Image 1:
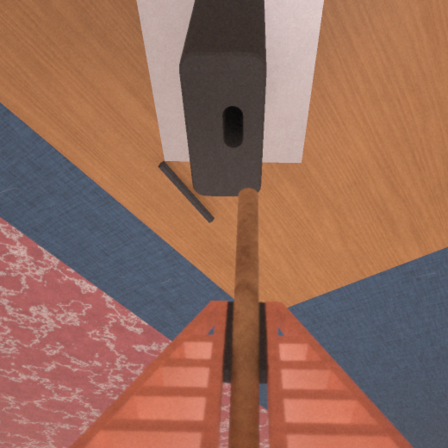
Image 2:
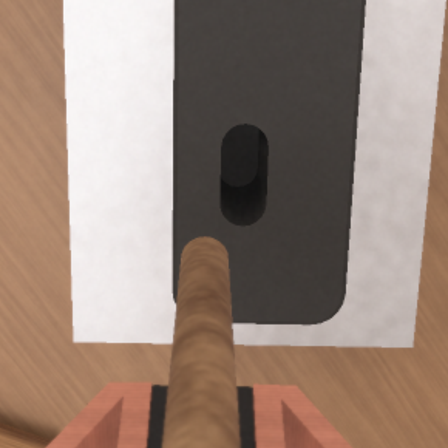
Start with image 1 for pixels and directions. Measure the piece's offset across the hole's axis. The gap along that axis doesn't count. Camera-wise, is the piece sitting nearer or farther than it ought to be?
nearer

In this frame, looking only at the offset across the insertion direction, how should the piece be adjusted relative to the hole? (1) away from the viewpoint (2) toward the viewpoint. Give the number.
1

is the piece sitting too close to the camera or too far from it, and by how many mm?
too close to the camera, 5.7 mm

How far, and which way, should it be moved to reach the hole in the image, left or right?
6.2 mm left
